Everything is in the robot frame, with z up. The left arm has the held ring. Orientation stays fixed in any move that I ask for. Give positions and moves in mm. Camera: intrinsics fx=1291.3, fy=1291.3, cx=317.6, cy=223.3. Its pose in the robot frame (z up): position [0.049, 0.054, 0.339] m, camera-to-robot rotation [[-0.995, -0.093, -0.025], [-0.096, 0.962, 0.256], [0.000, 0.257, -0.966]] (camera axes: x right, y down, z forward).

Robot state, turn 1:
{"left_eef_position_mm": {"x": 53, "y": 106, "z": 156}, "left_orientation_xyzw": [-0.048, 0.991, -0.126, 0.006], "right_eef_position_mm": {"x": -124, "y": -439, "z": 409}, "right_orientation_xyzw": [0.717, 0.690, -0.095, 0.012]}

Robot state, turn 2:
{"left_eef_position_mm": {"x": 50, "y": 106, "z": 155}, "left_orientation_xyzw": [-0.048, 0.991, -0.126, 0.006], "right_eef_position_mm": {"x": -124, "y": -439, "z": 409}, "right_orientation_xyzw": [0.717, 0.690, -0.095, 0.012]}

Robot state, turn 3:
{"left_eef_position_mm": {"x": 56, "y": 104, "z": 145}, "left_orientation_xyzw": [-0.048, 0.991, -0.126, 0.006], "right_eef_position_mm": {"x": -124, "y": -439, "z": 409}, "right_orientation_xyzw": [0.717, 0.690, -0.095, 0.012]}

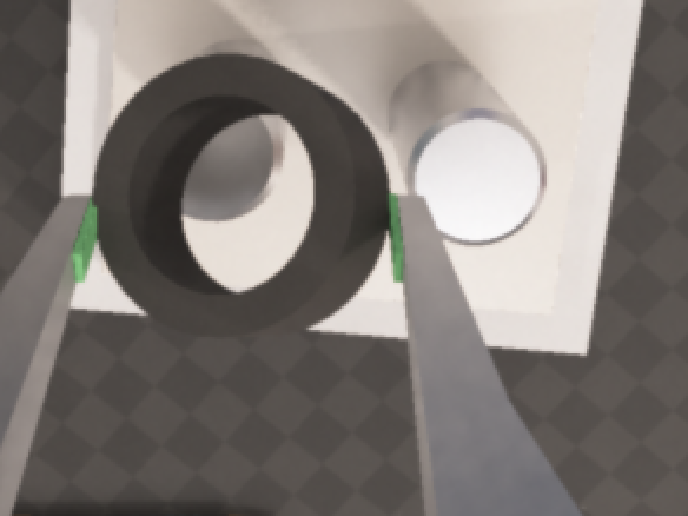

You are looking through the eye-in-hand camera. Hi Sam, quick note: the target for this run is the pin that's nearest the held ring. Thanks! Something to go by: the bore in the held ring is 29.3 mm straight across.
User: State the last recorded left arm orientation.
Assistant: [-0.048, 0.991, -0.126, 0.006]
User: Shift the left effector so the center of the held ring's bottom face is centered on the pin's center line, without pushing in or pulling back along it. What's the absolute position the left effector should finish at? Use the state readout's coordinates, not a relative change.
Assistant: {"x": 67, "y": 101, "z": 145}
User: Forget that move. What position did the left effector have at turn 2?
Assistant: {"x": 50, "y": 106, "z": 155}
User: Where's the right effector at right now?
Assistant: {"x": -124, "y": -439, "z": 409}
